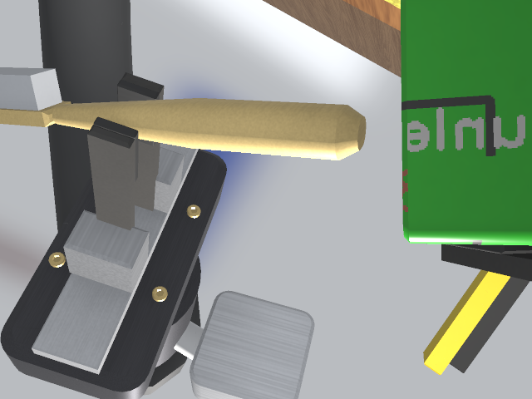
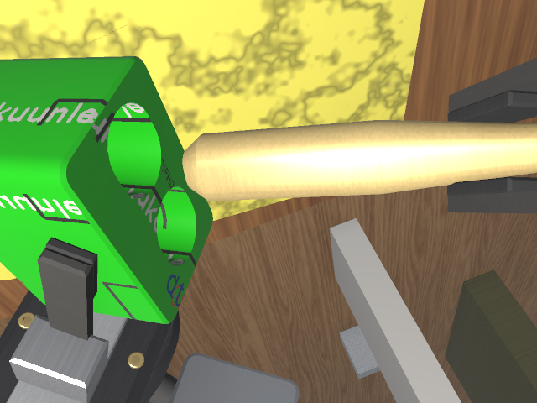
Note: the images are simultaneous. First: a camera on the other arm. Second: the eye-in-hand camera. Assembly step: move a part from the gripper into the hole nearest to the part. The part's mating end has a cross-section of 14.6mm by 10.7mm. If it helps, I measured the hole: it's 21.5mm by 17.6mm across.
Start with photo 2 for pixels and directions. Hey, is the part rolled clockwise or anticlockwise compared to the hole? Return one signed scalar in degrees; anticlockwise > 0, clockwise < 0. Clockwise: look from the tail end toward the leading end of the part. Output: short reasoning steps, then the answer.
Across its leading end, its midline runs from (185,149) to (194,187)
Matched to the hole, that would run from (183,154) to (196,182)
So it's rolled about 24° clockwise
Answer: -24
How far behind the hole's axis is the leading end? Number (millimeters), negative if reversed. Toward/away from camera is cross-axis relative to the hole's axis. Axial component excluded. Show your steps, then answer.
Photo 2: leading end at (190,168), hole at (136,151)
Photo 1: leading end at (361,133), hole at (417,133)
Let g be the gap along the axis, d the offset away from photo 2's camera, and s the offset downward in photo 2
s ≈ 3.2 mm
In photo 2 it looks 11.2 mm out along the axis: 0.84 g + 0.54 d - 0.01 s = 11.2
In photo 1 it looks -0.6 mm across the axis (down is positive): -0.76 d + 0.65 s = -0.6
Solving: g = 11.1 mm, d = 3.5 mm
Answer: 3.5
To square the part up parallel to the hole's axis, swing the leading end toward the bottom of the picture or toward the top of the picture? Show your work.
Leading end at (190,168)
50 mm back along its center line: (434,154)
If it were straight, that would be at (433,181)
The difference has a component of 27.8 px toward the top of the picture
At about 5.38 px/mm, that's 27.8 / 5.38 = 5.2 mm
Its tail end leans asin(5.2 / 50) = 6° that way, so its leading end points toward the bottom of the picture
Answer: up
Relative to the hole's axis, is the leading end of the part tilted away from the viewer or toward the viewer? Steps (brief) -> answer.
If it were straight, the part would be seen about 63° from end-on
It's seen about 66° from end-on
Its tail end leans 66 - 63 = 3° away from the viewer, so its leading end points toward the viewer
Answer: toward
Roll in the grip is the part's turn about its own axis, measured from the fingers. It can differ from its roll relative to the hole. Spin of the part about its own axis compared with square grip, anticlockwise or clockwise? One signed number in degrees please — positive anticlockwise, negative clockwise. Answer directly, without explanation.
28
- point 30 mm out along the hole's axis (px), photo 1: (283,140)
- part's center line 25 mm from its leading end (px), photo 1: (253,126)
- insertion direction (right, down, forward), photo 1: [0.95, -0.01, -0.32]
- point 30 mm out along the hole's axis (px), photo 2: (269,157)
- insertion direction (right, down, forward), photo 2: [-0.94, -0.07, 0.32]
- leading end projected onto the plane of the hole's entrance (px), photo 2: (145,166)
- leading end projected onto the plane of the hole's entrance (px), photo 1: (415,130)
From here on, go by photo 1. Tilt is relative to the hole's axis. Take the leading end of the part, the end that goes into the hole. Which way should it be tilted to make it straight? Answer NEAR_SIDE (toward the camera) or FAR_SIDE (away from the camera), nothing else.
FAR_SIDE
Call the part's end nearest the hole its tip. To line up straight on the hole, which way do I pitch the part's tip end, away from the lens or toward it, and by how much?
Away from the lens, 2°
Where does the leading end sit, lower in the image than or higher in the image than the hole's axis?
higher
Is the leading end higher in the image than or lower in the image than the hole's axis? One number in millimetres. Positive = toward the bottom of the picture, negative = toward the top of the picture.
-0.6
